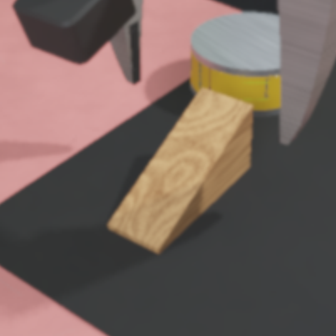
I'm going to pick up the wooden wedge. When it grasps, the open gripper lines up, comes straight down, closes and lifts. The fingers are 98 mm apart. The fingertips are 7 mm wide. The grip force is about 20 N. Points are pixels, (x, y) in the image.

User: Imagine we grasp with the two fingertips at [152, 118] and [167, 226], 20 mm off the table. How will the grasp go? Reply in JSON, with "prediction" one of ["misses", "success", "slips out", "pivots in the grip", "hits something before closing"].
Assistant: {"prediction": "slips out"}
